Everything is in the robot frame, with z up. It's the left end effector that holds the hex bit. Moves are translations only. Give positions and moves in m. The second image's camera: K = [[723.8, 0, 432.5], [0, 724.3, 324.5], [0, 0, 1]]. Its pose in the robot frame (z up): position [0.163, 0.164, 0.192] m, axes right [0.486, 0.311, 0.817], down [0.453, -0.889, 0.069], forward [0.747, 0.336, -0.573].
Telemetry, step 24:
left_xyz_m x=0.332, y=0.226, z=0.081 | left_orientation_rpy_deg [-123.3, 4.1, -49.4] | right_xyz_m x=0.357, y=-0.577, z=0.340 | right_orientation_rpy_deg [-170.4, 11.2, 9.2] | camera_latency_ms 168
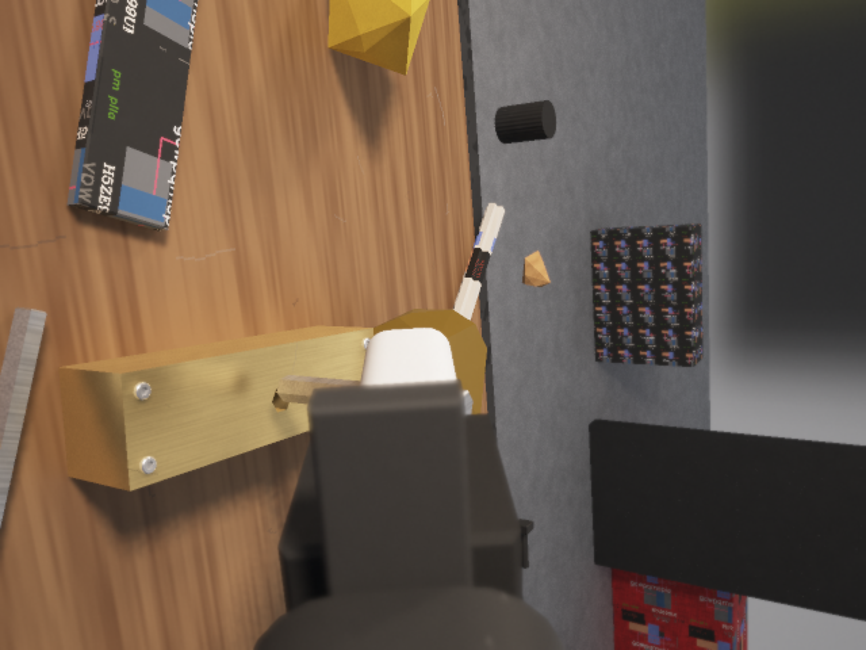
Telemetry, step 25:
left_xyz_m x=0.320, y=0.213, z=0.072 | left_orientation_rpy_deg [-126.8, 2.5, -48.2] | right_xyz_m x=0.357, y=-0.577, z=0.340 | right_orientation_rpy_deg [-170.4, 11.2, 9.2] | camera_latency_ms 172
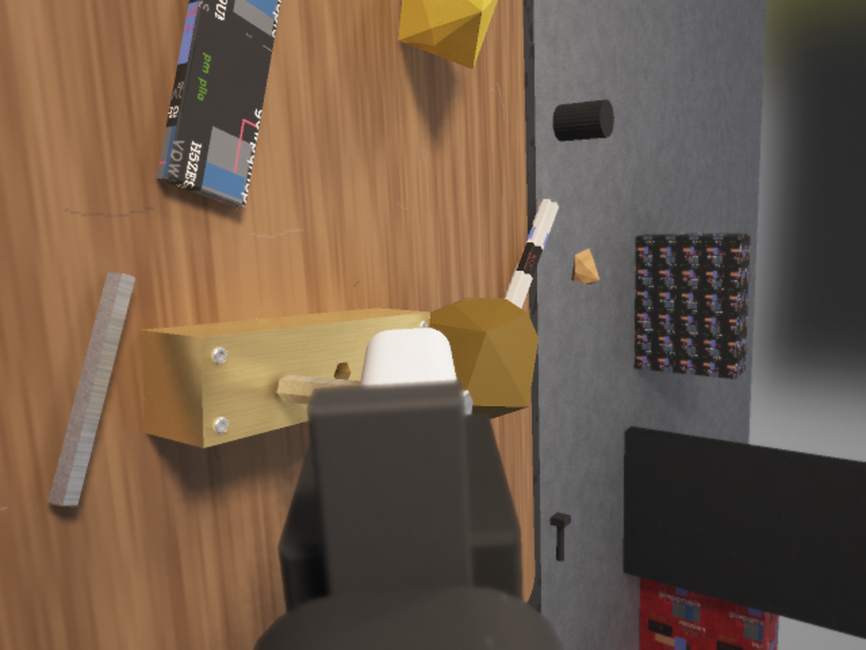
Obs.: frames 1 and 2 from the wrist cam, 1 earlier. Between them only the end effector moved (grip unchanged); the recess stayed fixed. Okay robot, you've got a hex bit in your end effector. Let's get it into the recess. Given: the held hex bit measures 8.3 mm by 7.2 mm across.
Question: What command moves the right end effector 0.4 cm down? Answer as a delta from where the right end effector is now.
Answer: x=0.000, y=0.000, z=-0.004
